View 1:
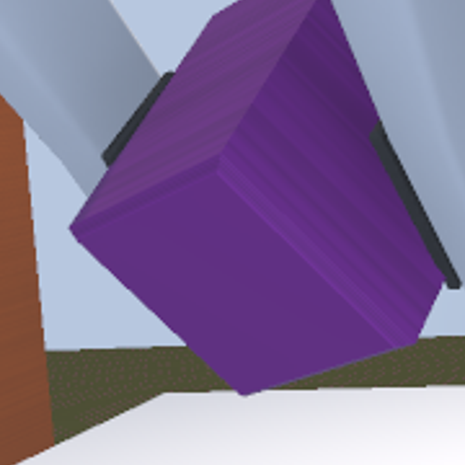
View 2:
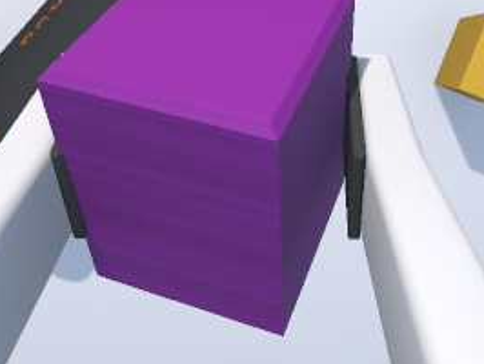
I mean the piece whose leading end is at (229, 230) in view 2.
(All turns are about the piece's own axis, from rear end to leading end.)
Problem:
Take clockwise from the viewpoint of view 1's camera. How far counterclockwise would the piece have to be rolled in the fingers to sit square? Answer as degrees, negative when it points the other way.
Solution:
-19
